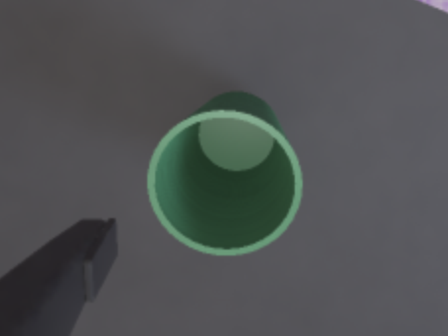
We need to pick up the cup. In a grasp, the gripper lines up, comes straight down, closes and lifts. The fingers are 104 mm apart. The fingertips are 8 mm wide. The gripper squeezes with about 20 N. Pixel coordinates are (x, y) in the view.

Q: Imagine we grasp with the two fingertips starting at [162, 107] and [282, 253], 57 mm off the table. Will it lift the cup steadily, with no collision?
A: Yes.
